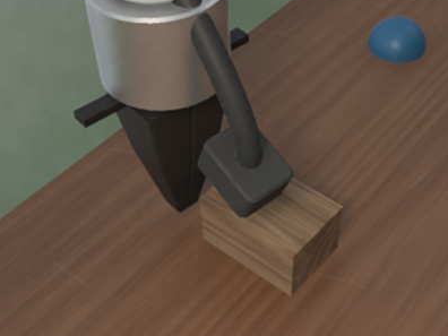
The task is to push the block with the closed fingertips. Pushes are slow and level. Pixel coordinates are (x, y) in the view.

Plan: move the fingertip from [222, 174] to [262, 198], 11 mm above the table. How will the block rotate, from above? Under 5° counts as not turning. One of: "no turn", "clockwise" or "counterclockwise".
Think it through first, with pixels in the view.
In the view, it goes mostly right.
The center of mass is at [270, 223]. Projected to the push's height, it's at [270, 232].
The push's line passes above the center of mass.
Pushing right, above the center of mass, turns it clockwise.
Answer: clockwise
